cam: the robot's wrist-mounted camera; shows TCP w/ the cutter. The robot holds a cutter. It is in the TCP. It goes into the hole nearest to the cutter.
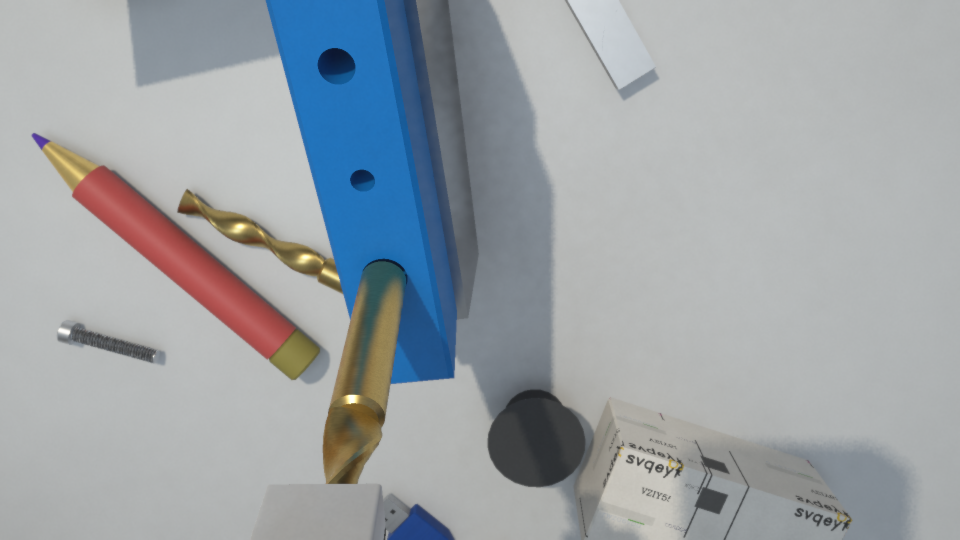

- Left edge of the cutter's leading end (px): (366, 274)
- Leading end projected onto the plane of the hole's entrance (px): (384, 275)
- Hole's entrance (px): (384, 278)
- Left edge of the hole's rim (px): (361, 274)
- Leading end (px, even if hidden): (384, 278)
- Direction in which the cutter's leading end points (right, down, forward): [0.01, -0.54, 0.84]
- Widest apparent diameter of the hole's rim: 46 px
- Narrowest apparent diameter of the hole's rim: 38 px
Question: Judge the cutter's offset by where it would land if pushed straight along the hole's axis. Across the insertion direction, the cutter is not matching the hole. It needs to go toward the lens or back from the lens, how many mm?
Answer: Back from the lens, 1 mm.
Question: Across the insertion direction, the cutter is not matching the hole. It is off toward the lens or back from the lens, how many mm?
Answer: Toward the lens, 1 mm.
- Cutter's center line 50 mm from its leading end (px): (354, 428)
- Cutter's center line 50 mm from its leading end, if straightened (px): (356, 430)
